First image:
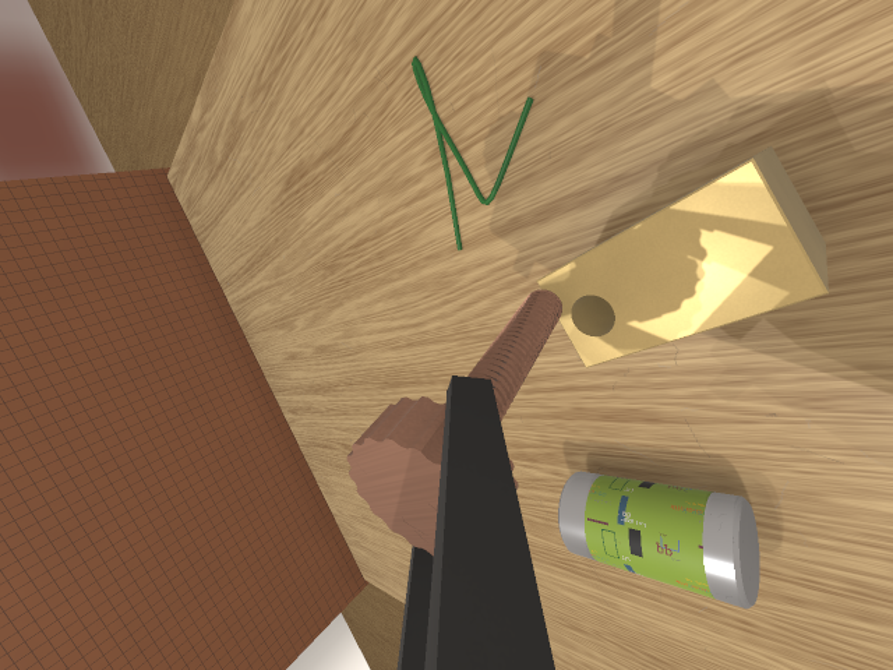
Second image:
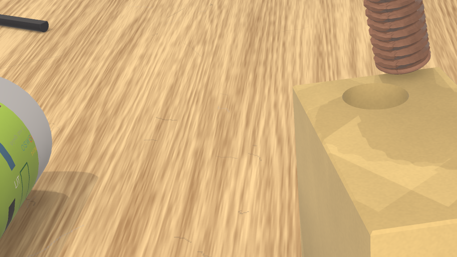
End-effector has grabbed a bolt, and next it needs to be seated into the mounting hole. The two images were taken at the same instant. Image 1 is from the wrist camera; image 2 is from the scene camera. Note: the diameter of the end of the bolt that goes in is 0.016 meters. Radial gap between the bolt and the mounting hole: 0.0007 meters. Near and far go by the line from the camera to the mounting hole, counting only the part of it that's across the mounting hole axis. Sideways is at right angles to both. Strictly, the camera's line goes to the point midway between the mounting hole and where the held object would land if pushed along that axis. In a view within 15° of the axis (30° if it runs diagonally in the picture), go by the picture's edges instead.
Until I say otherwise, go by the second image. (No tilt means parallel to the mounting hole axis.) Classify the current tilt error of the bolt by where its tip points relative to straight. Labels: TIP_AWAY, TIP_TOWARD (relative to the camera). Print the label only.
TIP_AWAY
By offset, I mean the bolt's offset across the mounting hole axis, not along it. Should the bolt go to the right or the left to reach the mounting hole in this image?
The left
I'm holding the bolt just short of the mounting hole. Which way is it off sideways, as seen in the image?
Right.
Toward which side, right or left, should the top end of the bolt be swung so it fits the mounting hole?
right
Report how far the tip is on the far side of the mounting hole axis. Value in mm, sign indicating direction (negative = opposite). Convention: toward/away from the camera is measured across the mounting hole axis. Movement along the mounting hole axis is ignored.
17.8
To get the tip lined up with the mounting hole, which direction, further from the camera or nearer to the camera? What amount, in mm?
17.8 mm nearer
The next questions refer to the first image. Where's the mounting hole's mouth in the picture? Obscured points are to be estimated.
x=592, y=316
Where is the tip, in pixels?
x=544, y=305
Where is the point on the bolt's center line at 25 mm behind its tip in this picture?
x=524, y=335
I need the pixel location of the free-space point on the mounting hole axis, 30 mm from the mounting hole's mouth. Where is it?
x=558, y=346
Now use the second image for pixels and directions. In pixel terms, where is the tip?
x=402, y=60
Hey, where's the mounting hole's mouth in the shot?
x=375, y=95
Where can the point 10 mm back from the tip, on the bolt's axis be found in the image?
x=397, y=29
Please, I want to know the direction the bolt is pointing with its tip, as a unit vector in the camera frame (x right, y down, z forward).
[0.25, 0.81, 0.53]
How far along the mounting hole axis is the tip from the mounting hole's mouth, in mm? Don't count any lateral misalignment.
2.8 mm
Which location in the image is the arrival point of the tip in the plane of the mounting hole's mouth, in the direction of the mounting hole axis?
x=402, y=70
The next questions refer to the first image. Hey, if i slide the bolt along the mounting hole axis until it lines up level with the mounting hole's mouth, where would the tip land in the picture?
x=547, y=303
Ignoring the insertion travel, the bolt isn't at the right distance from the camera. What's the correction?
Bring it closer to the camera.
